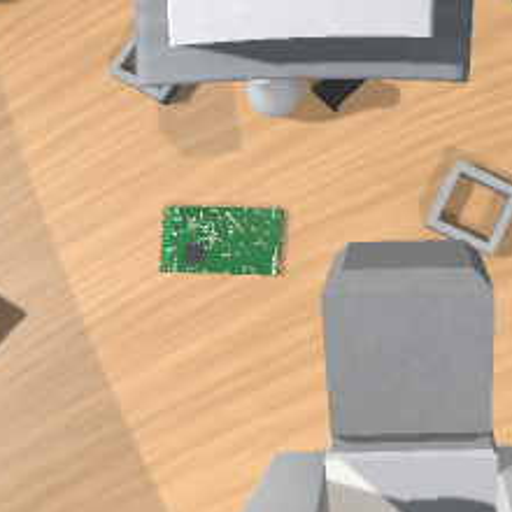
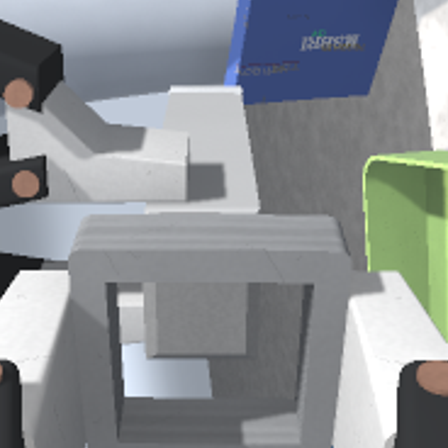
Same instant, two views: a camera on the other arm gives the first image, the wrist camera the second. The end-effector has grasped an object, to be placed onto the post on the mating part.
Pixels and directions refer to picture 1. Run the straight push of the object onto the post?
Not yet. Tilt the object's rear end 3° left, pivoting on its leading end. Shift the object 8.9 mm right and 1.8 mm towards the camera. Then guide it straight on.

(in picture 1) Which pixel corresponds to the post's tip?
[406, 253]

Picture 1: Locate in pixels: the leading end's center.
[315, 76]

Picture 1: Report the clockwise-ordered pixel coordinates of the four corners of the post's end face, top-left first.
[349, 242], [464, 239], [473, 267], [340, 270]

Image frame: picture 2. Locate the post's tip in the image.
[201, 315]

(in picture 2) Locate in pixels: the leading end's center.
[210, 325]

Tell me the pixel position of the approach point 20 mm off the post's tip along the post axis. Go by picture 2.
[199, 389]

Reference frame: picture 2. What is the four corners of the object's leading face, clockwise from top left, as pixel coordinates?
[79, 213], [341, 215], [321, 422], [97, 420]

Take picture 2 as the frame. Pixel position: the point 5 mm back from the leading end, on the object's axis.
[209, 347]

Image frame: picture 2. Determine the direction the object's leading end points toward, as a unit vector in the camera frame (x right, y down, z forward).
[0.02, -0.59, 0.81]

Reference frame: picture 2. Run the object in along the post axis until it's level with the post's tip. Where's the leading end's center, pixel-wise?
[210, 259]

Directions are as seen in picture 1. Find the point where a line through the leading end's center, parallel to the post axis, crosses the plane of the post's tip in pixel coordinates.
[324, 253]
